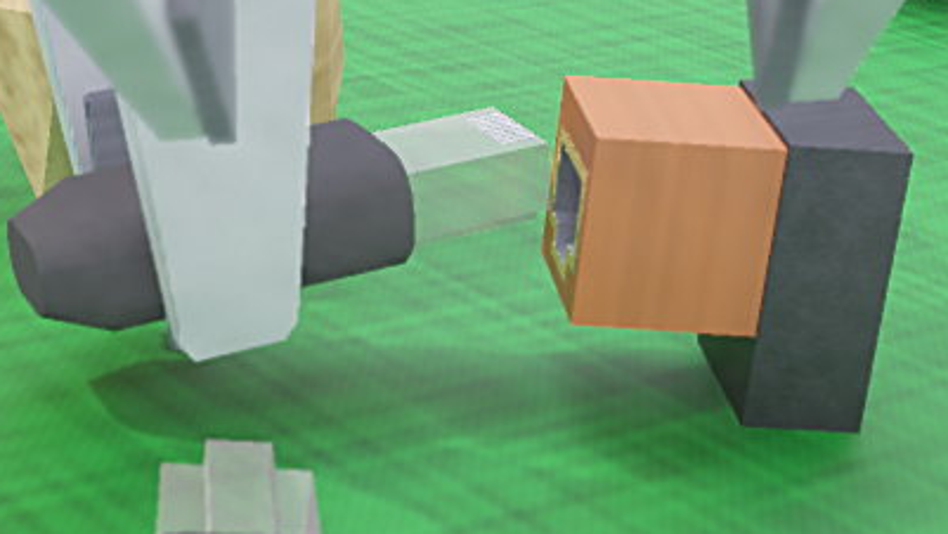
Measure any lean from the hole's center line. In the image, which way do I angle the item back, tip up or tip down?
Tip down

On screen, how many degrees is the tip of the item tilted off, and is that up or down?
15°, up

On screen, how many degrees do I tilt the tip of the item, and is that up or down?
15°, down

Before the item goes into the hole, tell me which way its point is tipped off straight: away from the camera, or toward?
Away

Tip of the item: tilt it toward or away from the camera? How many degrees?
Toward, 15°

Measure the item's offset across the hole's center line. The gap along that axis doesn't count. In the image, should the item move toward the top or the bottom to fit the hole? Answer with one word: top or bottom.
bottom

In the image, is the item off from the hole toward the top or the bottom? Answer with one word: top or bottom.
top

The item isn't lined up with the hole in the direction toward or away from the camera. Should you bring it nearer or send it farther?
Nearer

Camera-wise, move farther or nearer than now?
Nearer
